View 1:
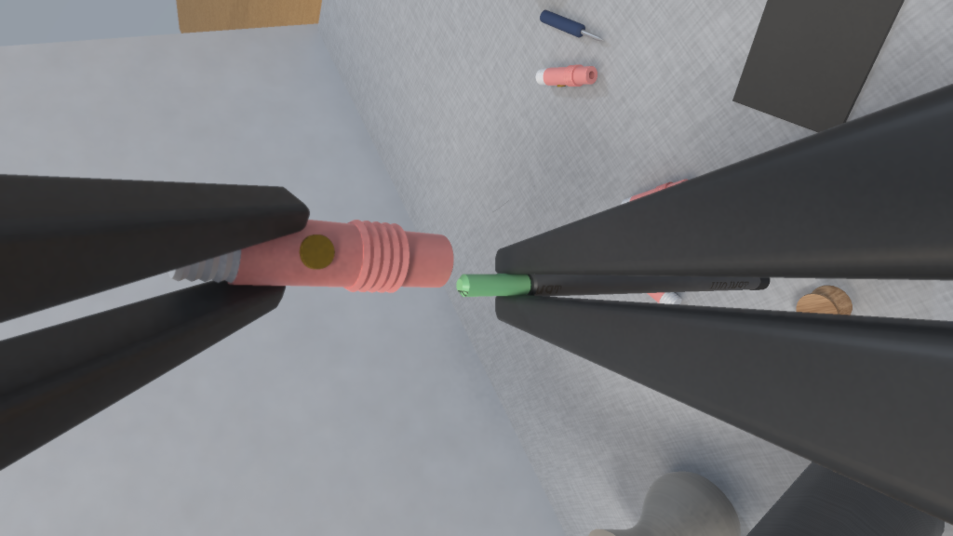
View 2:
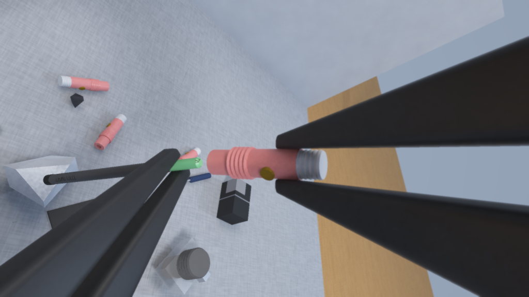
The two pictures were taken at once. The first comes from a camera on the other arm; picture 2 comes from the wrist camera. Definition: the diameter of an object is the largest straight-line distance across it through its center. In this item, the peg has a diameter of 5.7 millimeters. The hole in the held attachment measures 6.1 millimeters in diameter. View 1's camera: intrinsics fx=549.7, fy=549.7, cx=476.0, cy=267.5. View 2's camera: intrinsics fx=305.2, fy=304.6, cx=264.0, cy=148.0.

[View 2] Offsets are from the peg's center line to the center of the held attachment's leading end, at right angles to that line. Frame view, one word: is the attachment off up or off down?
down
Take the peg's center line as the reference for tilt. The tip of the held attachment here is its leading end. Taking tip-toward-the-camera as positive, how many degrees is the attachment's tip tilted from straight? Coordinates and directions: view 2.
-4.5 degrees
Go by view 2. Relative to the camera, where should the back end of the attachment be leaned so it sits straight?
Away from the camera
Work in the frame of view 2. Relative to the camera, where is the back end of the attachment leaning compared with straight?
Toward the camera
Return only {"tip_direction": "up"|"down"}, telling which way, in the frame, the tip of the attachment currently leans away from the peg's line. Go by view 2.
{"tip_direction": "up"}
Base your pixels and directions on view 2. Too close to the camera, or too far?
Too far.
